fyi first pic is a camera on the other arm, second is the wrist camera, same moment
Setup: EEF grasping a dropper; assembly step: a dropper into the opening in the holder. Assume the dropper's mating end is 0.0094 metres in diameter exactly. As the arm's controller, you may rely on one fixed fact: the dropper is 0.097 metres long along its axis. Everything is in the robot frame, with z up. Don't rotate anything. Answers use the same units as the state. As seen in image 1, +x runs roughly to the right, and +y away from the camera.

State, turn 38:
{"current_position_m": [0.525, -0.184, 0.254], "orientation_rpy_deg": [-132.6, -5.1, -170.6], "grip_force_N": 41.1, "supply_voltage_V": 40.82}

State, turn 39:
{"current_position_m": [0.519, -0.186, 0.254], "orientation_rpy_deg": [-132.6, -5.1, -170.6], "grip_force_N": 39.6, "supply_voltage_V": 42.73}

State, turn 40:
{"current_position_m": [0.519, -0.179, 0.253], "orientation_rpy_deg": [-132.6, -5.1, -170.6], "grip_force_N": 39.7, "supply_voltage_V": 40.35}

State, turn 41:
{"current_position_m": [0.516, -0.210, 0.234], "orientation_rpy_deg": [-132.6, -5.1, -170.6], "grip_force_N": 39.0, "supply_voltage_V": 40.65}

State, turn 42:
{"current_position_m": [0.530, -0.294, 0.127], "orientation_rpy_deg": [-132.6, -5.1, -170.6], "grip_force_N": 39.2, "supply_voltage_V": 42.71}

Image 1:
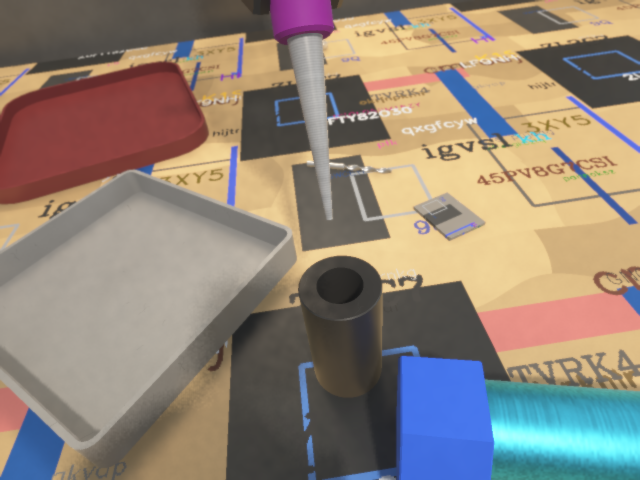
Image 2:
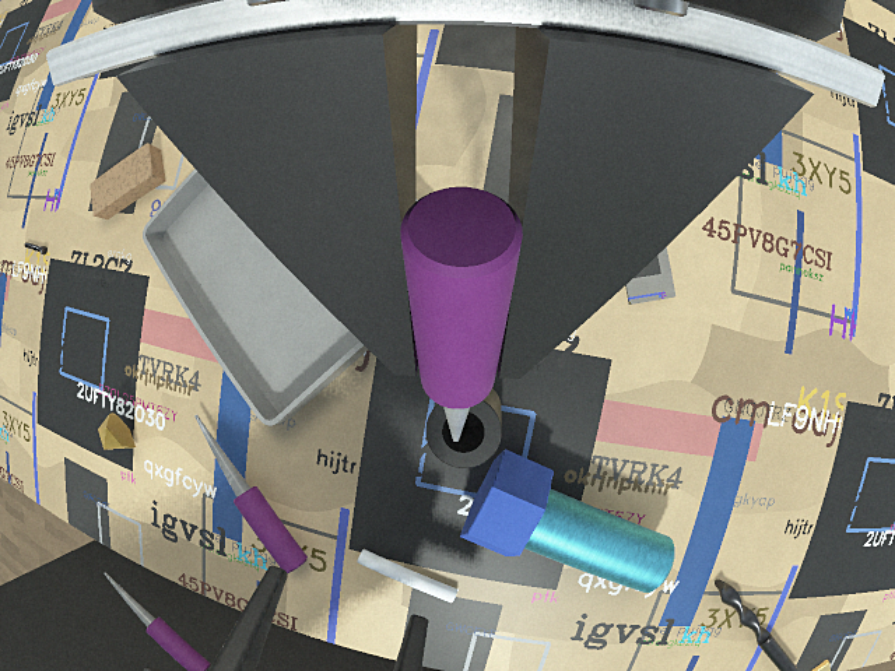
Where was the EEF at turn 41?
[0.516, -0.210, 0.234]

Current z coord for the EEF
0.127 m

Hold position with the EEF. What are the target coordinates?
[0.530, -0.294, 0.127]
